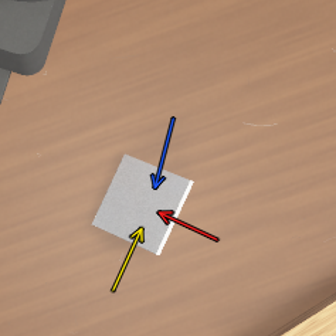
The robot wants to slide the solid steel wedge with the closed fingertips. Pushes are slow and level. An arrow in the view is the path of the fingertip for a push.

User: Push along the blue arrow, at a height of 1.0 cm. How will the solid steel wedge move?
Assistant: It slides along with almost no turn.
